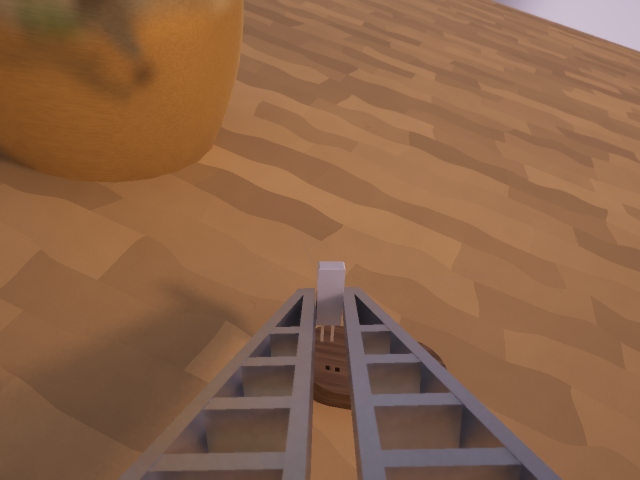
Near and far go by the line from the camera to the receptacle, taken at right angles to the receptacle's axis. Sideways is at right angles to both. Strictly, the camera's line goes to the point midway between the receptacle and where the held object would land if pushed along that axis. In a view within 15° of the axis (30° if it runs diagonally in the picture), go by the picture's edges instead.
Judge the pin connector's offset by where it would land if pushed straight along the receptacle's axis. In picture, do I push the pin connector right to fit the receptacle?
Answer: Yes
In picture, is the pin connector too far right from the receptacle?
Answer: No
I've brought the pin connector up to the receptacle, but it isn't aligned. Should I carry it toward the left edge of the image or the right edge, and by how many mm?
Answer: The right edge, 4.3 mm
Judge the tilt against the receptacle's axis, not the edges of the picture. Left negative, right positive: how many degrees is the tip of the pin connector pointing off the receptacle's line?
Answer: 15.2°
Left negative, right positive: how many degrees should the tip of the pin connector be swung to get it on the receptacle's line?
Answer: -15.2°
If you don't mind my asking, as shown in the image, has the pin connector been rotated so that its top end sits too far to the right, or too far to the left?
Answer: Its top end sits 15.2° too far to the left.
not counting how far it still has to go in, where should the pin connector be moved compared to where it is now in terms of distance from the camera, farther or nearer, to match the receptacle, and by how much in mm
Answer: nearer, 2.1 mm
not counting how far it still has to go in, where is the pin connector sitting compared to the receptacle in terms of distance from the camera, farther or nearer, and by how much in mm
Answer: farther, 2.1 mm
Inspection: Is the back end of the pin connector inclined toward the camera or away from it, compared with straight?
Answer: The back end is inclined 10.7° away from the camera.
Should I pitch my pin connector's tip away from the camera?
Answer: Yes.
